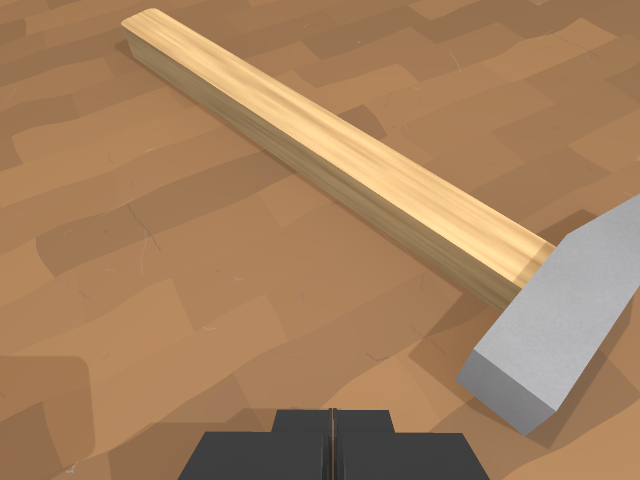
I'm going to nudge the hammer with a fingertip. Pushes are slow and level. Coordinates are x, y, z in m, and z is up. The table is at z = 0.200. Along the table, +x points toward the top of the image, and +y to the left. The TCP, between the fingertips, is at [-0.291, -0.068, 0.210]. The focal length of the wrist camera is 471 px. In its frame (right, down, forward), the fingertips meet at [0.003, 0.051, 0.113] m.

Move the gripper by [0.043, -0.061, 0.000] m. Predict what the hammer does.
It slides, and turns counterclockwise by about 25° (seen from above).

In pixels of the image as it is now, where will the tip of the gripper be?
[538, 294]

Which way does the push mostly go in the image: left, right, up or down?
right

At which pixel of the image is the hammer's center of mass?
[513, 273]

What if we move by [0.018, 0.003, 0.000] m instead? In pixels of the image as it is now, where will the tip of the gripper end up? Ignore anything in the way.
[319, 377]

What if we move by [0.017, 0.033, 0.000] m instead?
[206, 382]
